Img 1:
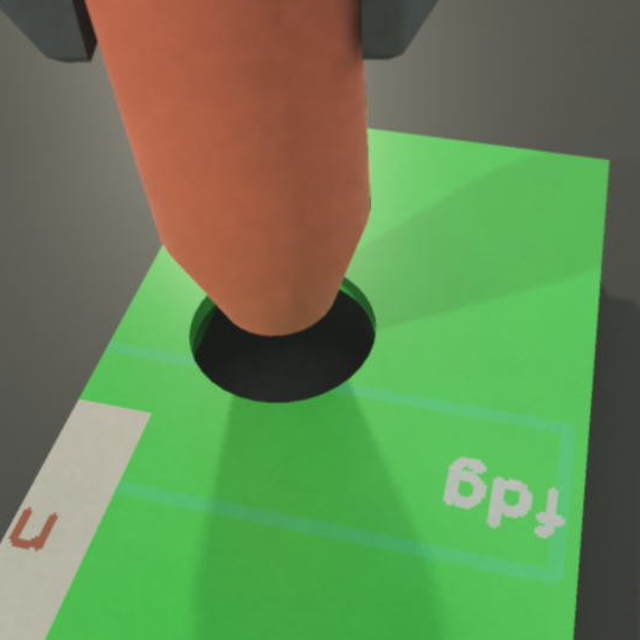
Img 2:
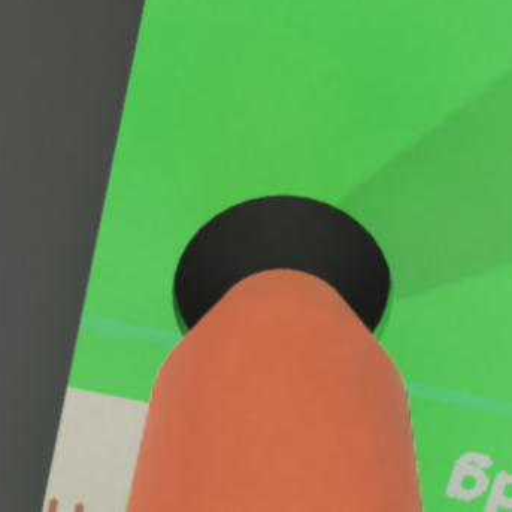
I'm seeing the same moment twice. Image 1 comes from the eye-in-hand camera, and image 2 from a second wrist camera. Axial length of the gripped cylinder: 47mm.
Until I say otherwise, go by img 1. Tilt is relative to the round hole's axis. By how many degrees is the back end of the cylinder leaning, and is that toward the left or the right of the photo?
2°, toward the left.

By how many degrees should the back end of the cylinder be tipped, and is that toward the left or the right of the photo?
2°, toward the right.

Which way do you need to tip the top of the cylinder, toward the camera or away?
away

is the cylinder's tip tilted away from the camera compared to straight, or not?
yes
